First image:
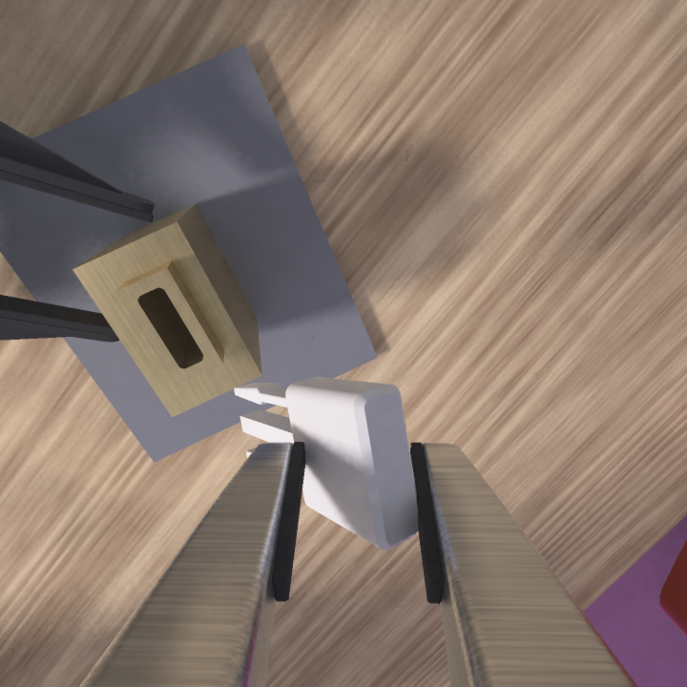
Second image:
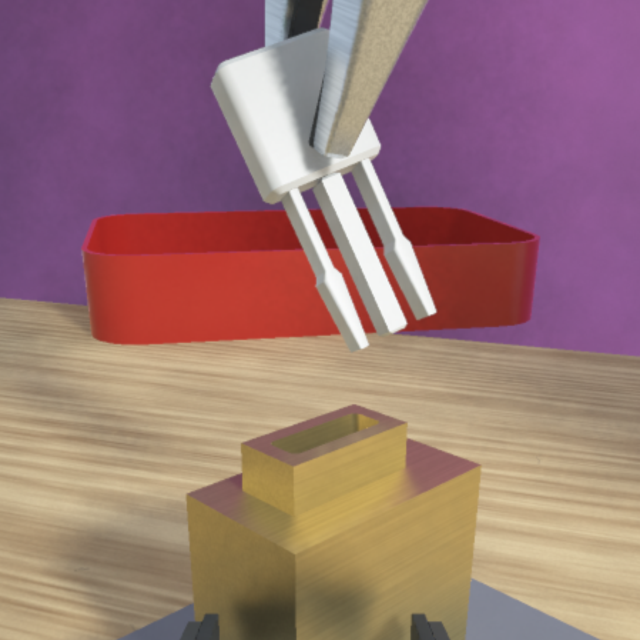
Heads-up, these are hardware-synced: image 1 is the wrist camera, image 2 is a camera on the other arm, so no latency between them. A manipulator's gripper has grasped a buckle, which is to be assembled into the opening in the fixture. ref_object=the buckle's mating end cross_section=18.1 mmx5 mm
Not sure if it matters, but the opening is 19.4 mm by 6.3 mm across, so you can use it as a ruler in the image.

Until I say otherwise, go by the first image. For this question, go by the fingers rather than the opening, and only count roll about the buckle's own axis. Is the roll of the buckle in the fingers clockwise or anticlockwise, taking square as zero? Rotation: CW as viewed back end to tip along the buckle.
anticlockwise
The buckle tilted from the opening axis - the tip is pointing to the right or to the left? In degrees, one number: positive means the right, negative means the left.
-17.3
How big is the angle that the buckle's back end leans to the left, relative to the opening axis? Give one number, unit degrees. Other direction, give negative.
-17.3
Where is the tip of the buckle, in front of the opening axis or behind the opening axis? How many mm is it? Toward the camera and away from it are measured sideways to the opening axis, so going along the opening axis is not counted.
15.1 mm behind
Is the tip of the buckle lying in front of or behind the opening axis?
behind
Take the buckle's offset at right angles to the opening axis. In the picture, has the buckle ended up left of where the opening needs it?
No
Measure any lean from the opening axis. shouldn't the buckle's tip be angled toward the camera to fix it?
yes
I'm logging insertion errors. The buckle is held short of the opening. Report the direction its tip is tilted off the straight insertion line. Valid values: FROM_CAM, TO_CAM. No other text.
FROM_CAM
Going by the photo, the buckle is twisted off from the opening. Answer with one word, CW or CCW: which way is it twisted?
CW
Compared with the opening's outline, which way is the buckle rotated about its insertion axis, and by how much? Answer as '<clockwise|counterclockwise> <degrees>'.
clockwise 19.6
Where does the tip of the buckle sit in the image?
[251, 420]
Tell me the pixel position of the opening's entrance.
[171, 329]
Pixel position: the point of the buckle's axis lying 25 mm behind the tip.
[302, 437]
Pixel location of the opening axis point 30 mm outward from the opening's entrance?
[147, 388]
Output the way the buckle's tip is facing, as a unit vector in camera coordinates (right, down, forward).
[-0.54, 0.01, 0.84]
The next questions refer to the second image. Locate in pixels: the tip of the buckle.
[393, 332]
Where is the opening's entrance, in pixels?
[326, 432]
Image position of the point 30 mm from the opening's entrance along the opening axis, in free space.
[328, 238]
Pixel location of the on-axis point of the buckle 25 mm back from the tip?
[334, 199]
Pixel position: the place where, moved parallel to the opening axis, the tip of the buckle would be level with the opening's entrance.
[391, 387]
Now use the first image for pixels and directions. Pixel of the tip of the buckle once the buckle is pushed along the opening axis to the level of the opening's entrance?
[250, 399]
